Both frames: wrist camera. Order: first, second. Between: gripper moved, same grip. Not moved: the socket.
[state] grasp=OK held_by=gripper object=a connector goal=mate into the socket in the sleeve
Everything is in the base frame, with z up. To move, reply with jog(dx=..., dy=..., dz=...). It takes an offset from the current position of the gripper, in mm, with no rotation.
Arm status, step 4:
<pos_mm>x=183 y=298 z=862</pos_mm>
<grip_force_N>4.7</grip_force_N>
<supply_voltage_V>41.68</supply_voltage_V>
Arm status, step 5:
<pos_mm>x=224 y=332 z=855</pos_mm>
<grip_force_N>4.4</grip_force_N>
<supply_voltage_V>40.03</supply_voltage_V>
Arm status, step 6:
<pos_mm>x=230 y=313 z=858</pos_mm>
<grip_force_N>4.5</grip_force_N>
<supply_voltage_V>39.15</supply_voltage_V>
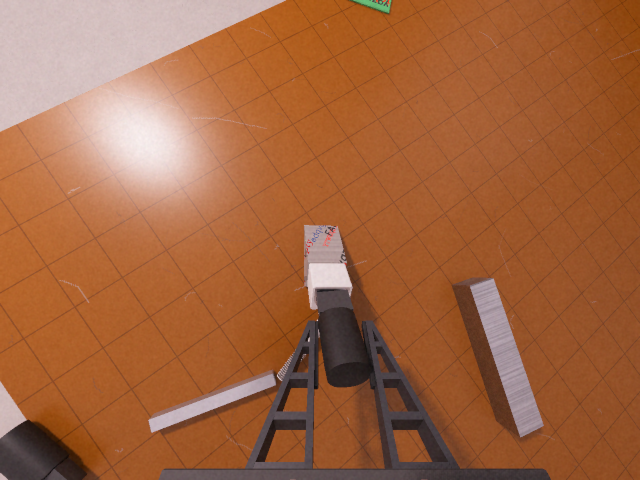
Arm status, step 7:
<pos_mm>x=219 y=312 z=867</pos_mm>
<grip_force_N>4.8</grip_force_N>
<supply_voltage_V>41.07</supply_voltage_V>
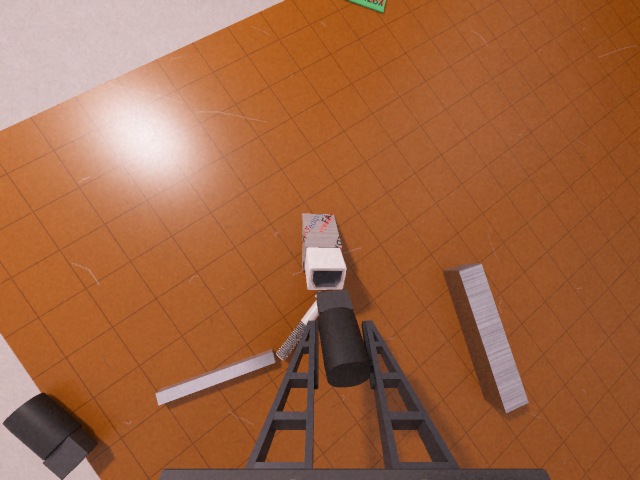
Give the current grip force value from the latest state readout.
4.8 N
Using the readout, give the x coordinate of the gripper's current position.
219 mm
